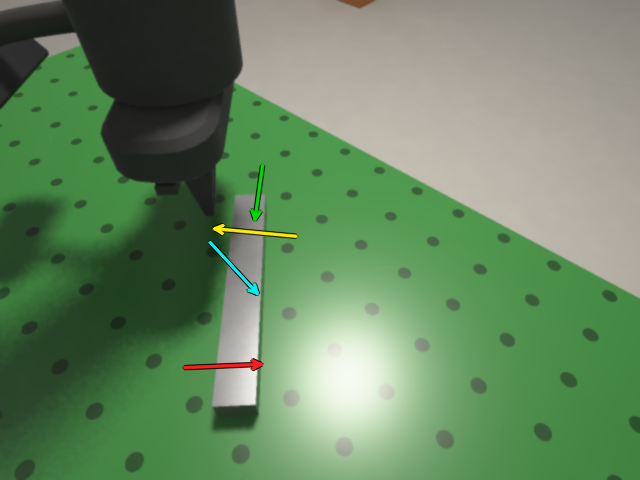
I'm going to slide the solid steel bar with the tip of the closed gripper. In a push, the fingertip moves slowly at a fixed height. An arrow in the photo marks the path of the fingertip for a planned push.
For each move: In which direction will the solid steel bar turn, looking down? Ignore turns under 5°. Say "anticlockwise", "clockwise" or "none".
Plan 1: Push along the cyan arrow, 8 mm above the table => clockwise
